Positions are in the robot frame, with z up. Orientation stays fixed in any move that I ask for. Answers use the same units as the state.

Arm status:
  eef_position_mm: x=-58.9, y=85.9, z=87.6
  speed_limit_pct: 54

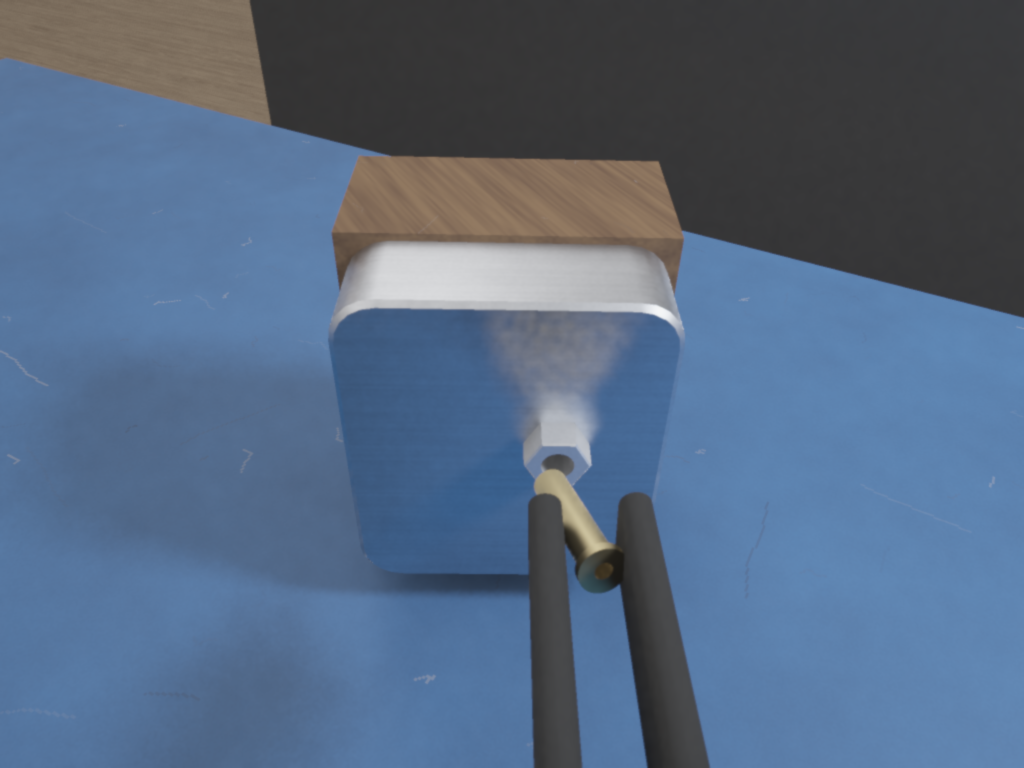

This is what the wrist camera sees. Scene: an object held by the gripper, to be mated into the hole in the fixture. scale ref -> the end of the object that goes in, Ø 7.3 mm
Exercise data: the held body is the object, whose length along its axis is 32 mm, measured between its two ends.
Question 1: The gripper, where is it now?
x=-58.9, y=85.9, z=87.6
